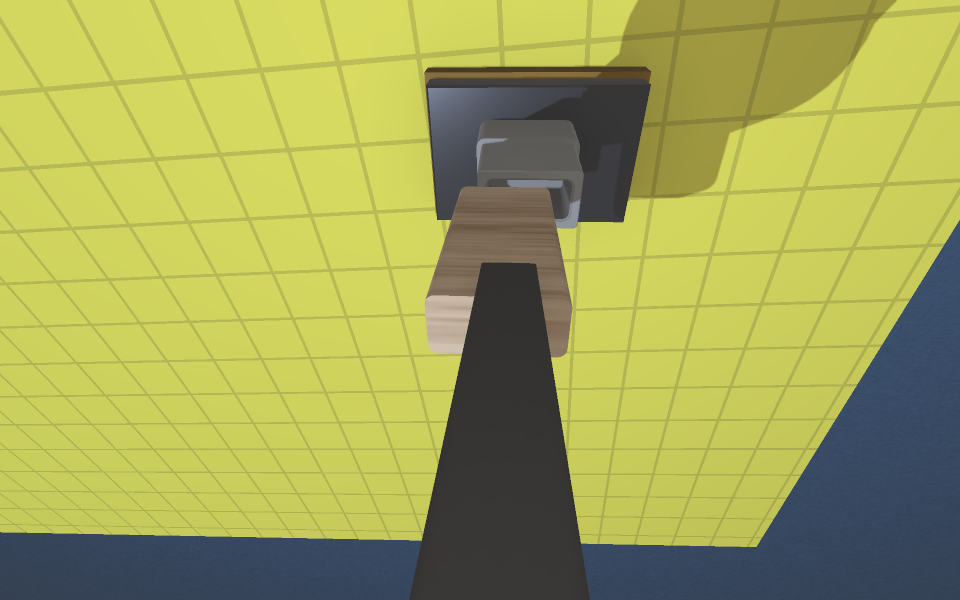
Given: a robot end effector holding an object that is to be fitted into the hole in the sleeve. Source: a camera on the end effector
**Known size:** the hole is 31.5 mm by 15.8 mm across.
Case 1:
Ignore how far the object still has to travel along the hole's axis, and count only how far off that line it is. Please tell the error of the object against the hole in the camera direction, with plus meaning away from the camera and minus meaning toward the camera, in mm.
-3.4 mm

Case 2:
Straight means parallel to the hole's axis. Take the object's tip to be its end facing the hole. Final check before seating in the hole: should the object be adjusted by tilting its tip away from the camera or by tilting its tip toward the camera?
It should be adjusted by tilting its tip 6° toward the camera.

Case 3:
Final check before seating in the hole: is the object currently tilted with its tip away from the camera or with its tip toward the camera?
It is tilted with its tip 6° away from the camera.

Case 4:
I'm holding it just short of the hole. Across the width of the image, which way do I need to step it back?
To the right.
